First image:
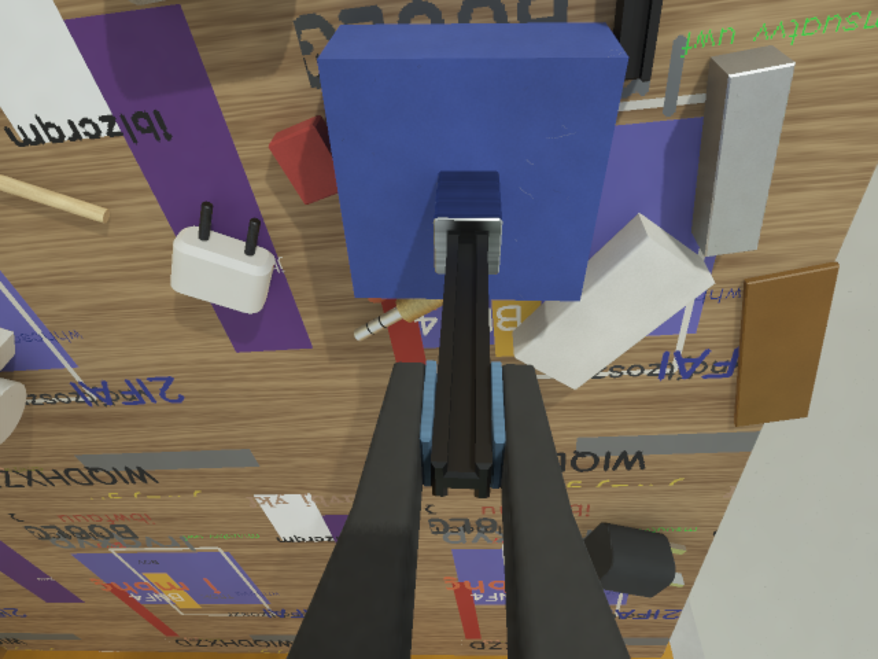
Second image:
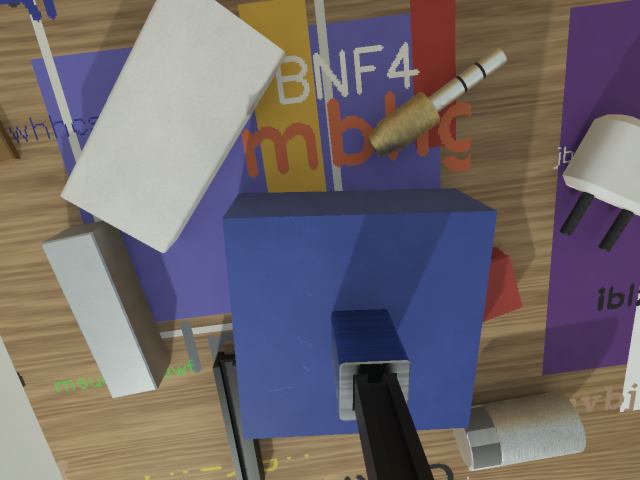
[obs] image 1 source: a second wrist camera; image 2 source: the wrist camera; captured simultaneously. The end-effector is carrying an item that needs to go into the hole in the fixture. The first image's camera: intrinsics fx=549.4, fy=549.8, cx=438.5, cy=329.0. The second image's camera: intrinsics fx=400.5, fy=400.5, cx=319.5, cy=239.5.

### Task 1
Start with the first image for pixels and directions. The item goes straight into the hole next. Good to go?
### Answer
Yes. It's lined up and straight, so slide it straight in.
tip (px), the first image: (467, 249)
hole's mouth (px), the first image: (467, 248)
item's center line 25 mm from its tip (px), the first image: (465, 304)
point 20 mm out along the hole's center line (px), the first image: (466, 291)
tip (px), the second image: (374, 391)
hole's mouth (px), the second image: (374, 392)
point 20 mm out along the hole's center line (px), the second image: (390, 451)
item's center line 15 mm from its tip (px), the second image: (386, 434)
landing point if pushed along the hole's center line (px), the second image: (374, 390)
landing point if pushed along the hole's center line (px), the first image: (467, 249)
